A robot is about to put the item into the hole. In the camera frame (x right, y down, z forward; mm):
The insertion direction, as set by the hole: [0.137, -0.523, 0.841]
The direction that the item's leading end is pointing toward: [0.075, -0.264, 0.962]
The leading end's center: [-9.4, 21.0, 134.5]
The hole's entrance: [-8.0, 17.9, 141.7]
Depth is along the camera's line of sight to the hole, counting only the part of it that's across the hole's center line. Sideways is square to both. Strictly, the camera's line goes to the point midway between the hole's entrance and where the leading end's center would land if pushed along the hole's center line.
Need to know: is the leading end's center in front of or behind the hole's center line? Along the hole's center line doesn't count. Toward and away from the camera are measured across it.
in front
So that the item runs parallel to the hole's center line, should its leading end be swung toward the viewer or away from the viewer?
toward
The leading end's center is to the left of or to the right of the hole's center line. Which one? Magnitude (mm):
left, 0.6 mm
